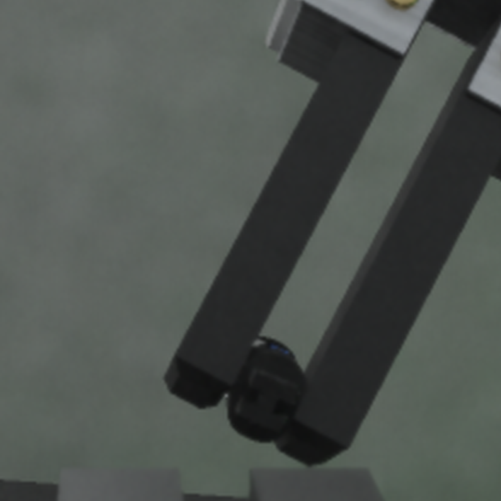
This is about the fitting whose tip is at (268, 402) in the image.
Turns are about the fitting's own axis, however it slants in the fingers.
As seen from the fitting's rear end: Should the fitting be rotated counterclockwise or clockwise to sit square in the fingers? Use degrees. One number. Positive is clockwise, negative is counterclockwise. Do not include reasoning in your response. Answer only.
-5
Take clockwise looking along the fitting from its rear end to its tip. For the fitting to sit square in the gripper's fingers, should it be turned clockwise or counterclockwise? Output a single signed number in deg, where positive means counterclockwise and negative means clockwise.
5
